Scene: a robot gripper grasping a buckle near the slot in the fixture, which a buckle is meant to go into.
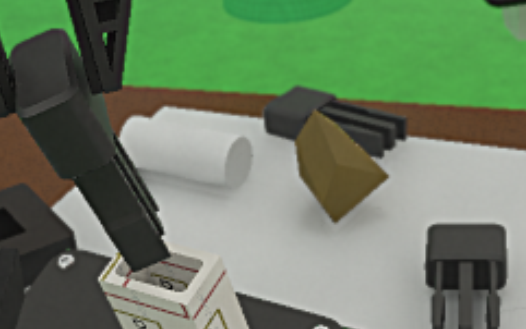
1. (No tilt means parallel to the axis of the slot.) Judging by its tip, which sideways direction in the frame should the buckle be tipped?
Left
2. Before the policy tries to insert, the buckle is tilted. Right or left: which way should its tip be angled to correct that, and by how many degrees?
Left, 5.5 degrees
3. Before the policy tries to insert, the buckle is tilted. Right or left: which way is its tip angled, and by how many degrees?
Right, 5.5 degrees
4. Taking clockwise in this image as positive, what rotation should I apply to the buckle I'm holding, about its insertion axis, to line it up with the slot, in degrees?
-47.7°
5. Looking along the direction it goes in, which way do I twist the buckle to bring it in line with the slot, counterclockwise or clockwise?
Twist it 47.7° counterclockwise.
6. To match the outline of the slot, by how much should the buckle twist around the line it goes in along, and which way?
Anticlockwise, 47.7°.
